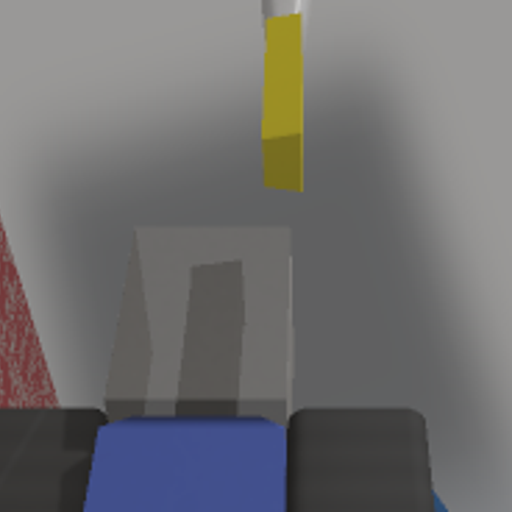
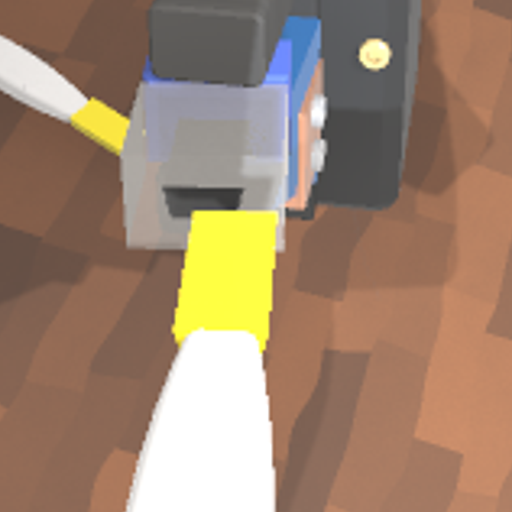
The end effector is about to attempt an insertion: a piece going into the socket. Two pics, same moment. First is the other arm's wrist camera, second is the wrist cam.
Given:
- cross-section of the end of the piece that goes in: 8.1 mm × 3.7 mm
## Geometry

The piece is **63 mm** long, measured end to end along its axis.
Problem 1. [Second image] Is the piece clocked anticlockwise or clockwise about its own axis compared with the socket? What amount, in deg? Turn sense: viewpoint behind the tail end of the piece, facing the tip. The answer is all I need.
0°
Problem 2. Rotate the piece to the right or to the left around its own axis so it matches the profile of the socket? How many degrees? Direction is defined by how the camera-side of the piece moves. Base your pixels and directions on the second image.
0°
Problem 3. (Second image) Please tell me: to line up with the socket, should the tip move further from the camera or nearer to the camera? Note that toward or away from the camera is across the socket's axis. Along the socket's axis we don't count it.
further
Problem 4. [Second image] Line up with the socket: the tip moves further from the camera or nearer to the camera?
further
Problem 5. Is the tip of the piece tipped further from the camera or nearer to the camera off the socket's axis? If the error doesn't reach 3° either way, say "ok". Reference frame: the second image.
ok
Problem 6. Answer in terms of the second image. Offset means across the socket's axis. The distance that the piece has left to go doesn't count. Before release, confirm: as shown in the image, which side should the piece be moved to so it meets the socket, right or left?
Left
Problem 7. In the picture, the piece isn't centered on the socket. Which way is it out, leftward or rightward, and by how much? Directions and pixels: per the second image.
Rightward, 4 mm
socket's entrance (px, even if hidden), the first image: [218, 293]
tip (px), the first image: [282, 163]
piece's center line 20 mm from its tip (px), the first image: [285, 18]
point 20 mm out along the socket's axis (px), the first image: [234, 118]
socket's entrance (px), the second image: [203, 203]
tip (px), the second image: [235, 225]
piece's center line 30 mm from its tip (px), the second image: [205, 481]
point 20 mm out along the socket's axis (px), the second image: [181, 337]
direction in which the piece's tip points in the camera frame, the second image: [0.00, -0.45, 0.89]
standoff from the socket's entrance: 10 mm
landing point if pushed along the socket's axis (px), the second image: [243, 164]
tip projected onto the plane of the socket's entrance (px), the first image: [279, 260]
